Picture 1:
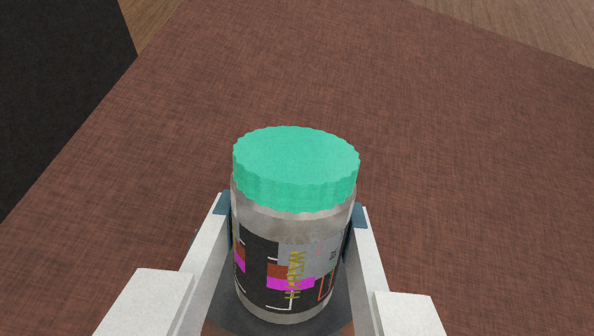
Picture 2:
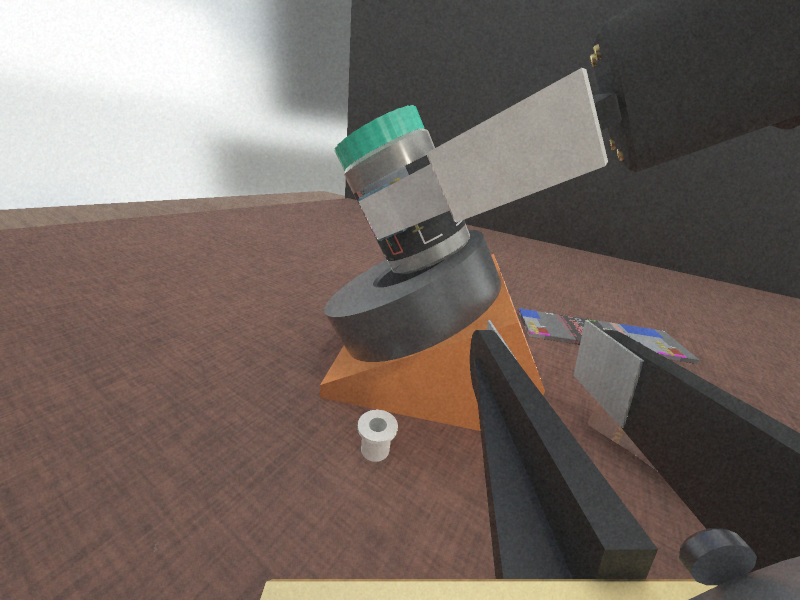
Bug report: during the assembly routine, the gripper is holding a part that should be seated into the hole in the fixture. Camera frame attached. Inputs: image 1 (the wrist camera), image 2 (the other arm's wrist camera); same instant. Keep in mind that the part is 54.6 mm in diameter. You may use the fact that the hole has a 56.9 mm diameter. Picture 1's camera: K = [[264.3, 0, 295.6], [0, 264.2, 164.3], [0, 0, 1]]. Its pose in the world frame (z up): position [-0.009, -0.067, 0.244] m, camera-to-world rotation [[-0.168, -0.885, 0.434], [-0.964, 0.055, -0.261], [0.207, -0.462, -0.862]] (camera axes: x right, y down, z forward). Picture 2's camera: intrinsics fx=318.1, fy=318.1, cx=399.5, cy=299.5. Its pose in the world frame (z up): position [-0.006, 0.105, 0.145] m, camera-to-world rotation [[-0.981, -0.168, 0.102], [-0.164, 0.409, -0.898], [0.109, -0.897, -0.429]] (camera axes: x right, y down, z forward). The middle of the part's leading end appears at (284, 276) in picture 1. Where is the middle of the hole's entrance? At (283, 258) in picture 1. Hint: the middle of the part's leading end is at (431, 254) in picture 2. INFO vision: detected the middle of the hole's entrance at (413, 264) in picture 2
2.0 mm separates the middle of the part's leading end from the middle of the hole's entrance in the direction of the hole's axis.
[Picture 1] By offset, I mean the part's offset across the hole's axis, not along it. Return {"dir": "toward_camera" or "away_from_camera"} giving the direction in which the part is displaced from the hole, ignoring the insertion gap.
{"dir": "toward_camera"}

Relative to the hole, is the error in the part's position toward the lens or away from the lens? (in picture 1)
Toward the lens
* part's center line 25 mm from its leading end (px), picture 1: (287, 245)
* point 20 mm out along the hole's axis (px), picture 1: (286, 234)
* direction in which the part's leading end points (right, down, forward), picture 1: [-0.09, 0.86, 0.50]
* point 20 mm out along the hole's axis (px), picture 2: (400, 237)
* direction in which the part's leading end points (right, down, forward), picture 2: [0.43, 0.85, 0.31]
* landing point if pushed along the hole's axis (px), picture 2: (432, 257)
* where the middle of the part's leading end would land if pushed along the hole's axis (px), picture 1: (284, 279)
